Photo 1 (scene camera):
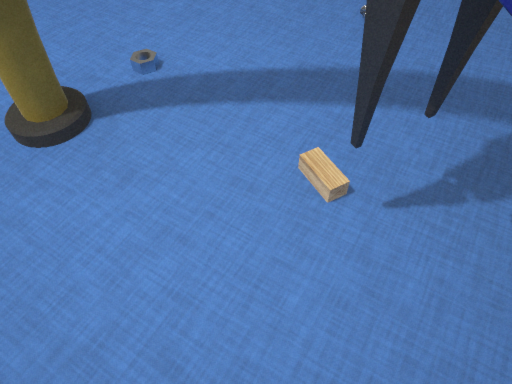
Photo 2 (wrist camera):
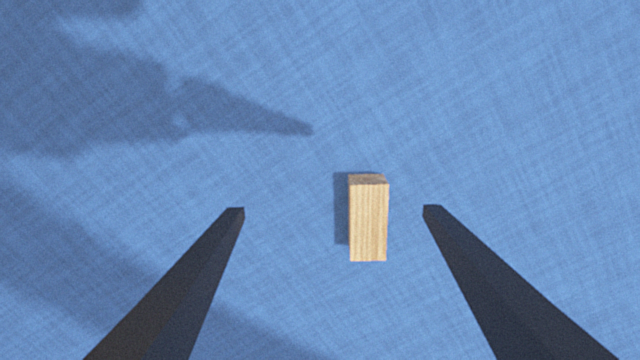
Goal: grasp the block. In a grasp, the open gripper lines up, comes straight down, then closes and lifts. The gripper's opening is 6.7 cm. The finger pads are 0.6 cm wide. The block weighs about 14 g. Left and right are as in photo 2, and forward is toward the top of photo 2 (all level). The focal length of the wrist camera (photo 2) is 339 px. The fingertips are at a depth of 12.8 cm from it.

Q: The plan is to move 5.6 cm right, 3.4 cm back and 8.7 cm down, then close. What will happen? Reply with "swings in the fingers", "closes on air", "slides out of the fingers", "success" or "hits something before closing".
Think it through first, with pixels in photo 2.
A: Open fingertips: (362, 201) and (466, 200)
Their height above the table: 0.5 cm
Way in: a finger hits the block at (365, 214).
Answer: hits something before closing

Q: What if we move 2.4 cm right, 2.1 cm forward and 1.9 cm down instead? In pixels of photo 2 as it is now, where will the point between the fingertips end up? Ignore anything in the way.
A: (391, 144)

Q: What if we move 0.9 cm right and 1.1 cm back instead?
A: (356, 236)

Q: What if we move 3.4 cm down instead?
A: (330, 179)

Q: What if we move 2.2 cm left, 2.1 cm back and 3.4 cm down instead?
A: (285, 220)

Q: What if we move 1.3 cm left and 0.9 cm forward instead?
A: (298, 190)

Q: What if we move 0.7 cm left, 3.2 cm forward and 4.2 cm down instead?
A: (316, 108)

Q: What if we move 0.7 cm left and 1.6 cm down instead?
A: (316, 194)

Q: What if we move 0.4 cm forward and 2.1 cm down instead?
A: (332, 181)
